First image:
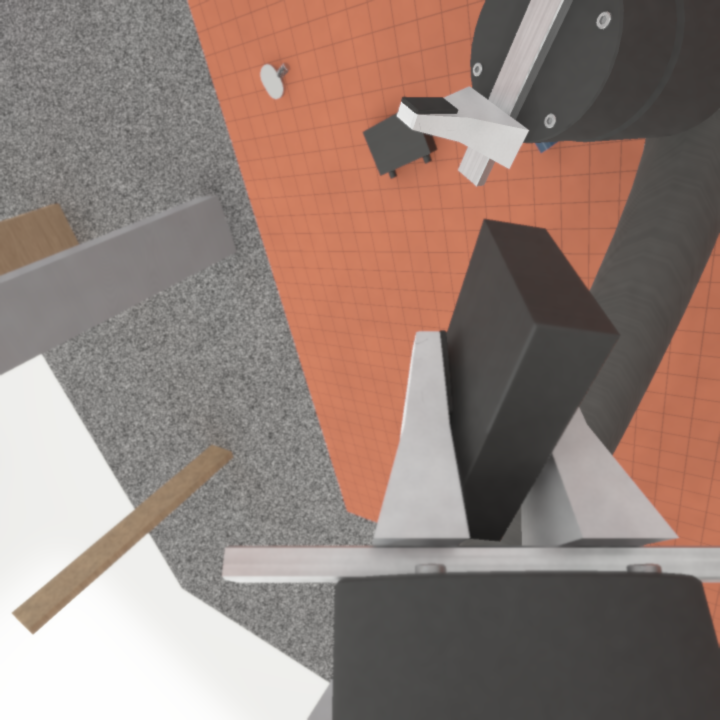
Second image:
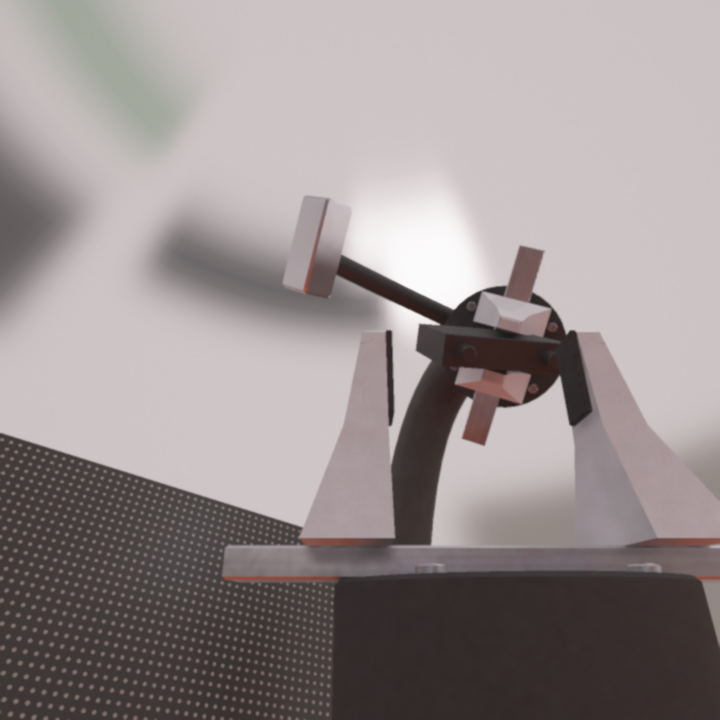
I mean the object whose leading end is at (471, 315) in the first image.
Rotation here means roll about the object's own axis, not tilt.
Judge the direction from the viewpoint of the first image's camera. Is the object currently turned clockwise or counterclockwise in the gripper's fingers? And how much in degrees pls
9 degrees clockwise
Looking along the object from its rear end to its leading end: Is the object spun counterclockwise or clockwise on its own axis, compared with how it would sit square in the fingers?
Clockwise
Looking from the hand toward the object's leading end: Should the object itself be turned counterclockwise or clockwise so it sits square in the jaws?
Counterclockwise
